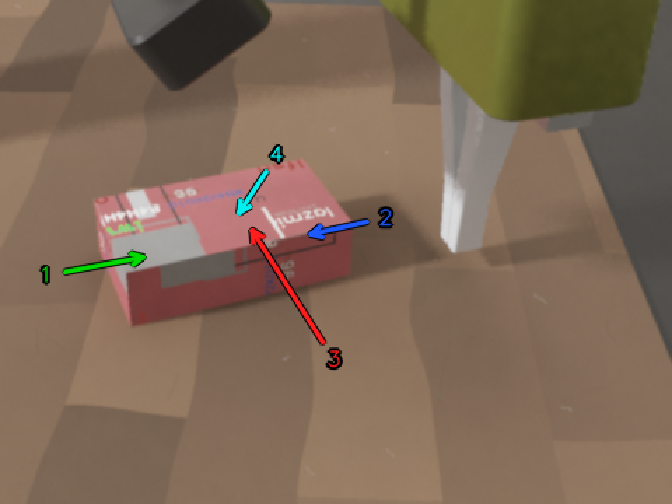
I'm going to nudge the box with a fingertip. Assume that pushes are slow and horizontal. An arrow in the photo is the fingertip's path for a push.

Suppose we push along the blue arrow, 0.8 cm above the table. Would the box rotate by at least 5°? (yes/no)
no
